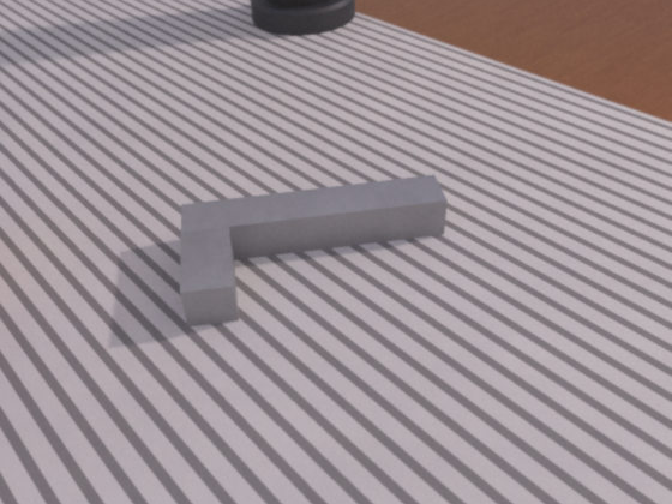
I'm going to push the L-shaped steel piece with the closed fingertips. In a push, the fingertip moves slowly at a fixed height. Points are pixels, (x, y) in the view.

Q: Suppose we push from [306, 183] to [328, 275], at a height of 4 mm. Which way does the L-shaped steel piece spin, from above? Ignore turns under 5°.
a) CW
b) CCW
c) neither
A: a

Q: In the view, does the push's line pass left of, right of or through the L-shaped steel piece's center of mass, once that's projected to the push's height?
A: Right of it

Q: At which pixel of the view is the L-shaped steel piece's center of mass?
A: [288, 232]

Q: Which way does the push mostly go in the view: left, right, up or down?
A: down
